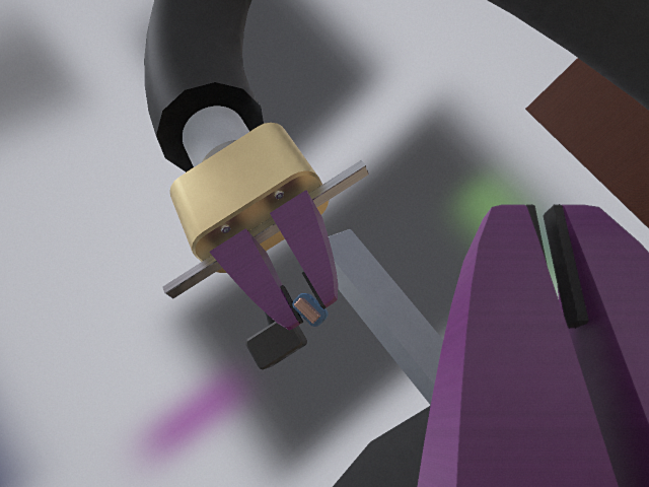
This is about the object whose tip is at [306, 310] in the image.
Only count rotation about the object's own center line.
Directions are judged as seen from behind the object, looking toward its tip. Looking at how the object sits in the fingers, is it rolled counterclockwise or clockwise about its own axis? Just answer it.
clockwise
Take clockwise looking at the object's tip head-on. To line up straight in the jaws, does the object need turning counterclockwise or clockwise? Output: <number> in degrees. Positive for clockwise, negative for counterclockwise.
13
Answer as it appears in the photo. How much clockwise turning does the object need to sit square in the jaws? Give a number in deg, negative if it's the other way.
13
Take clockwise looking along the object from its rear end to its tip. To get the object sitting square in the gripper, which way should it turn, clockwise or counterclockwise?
counterclockwise
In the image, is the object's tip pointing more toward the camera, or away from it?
toward
